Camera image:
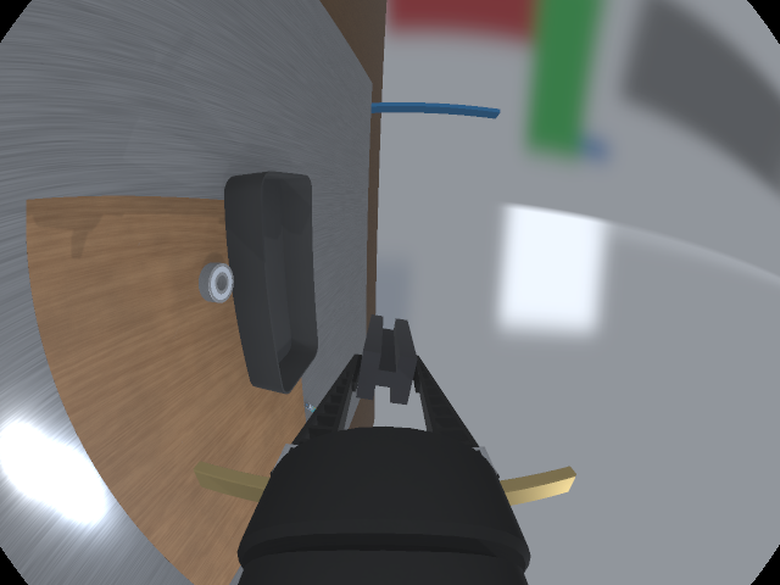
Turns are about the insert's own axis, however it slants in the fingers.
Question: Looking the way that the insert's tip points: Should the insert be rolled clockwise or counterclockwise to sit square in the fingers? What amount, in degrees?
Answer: counterclockwise, 9°

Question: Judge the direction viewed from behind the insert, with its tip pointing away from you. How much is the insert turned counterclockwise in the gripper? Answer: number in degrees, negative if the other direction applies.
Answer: -9

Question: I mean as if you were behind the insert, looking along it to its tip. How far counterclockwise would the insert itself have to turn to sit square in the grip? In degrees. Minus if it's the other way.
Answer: 9

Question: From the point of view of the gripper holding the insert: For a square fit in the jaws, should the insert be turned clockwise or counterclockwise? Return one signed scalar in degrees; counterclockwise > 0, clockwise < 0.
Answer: 9
